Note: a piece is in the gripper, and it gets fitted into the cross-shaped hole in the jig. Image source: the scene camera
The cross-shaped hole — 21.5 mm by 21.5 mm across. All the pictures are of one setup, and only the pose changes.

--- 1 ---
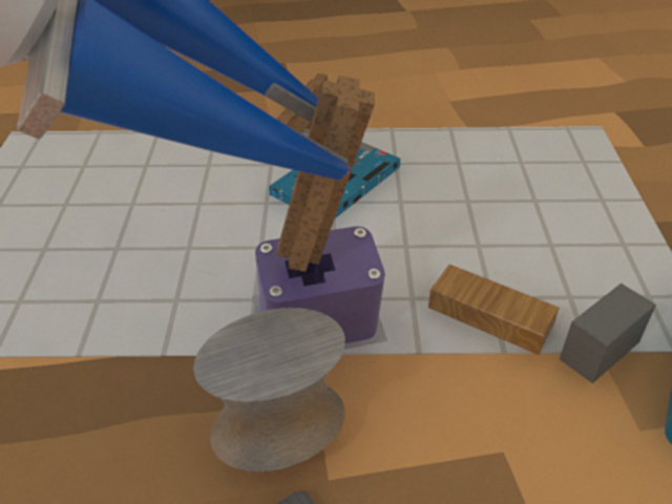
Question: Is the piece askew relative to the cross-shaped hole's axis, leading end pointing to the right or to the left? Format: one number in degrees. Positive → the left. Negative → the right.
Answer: 12.3
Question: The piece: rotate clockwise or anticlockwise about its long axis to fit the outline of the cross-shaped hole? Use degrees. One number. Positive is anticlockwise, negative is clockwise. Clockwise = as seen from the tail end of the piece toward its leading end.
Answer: 16.1
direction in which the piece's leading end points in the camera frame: [-0.24, 0.65, 0.72]

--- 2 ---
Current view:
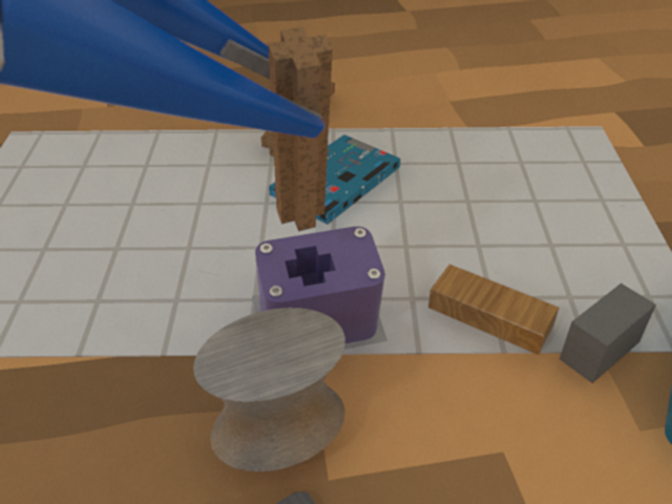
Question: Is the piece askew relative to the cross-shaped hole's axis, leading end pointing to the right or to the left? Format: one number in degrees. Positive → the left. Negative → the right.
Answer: 0.5
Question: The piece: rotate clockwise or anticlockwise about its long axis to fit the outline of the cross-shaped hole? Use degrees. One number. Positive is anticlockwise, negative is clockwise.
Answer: -5.3
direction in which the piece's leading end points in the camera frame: [-0.04, 0.54, 0.84]

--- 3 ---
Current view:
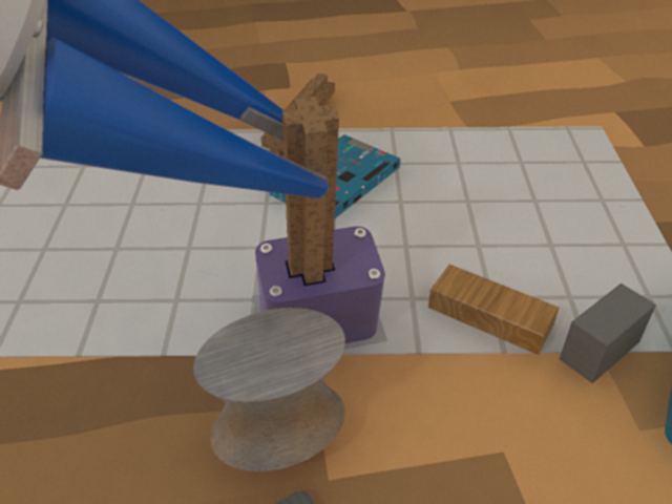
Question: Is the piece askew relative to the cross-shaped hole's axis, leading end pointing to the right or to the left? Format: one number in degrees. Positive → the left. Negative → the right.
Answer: 0.0
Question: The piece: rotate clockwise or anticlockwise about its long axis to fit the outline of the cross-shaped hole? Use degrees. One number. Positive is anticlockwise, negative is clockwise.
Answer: 0.0
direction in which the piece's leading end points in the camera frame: [-0.03, 0.62, 0.78]

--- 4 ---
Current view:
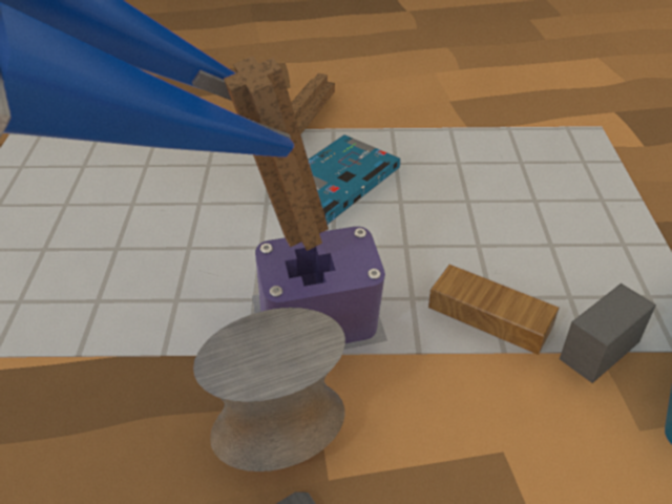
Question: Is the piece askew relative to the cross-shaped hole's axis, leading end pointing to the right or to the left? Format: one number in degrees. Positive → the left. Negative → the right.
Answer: -12.1
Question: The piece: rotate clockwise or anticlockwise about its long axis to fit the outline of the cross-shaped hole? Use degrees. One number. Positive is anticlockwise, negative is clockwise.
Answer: -11.0
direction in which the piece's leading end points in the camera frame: [0.18, 0.60, 0.78]

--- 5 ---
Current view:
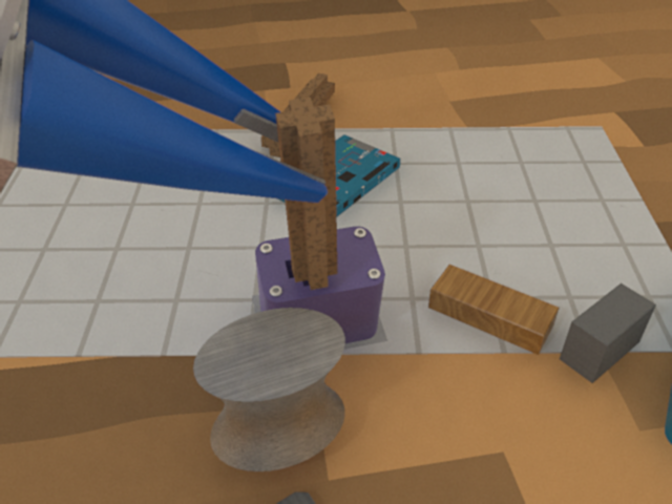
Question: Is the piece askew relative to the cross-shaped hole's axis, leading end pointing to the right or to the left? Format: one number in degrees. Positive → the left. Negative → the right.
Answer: -2.6
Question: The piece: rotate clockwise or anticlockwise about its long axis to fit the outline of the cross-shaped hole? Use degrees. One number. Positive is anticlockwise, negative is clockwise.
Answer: 0.0
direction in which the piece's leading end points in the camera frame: [0.01, 0.62, 0.78]

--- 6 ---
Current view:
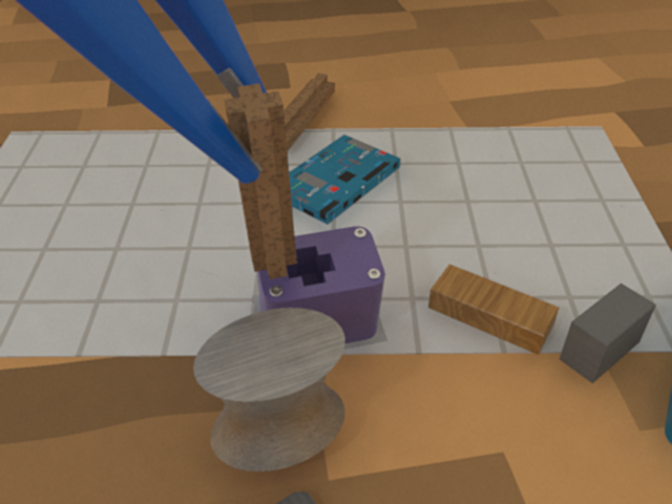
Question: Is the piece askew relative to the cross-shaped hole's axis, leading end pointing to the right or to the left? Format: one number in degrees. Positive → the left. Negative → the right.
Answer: -2.3
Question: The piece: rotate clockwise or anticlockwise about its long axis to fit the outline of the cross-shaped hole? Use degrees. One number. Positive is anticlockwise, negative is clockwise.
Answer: -1.2
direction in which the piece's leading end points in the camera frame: [0.01, 0.62, 0.78]

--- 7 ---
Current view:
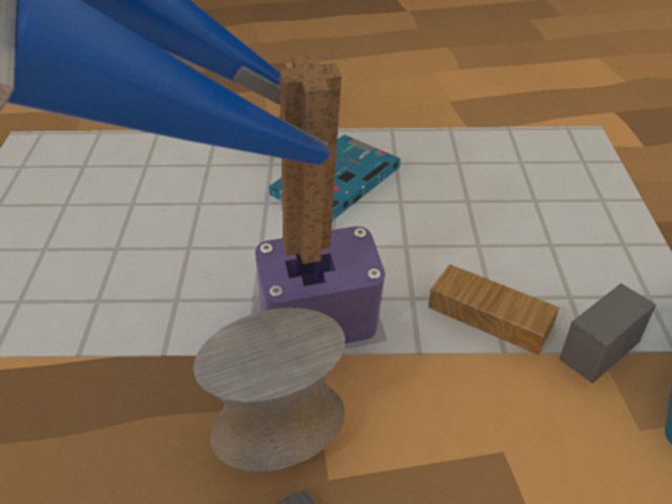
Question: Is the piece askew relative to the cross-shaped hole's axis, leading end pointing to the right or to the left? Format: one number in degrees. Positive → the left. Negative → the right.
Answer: 0.9
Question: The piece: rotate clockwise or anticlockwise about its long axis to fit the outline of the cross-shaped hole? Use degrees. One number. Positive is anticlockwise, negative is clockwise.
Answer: -1.5
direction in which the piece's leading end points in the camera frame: [-0.05, 0.63, 0.78]
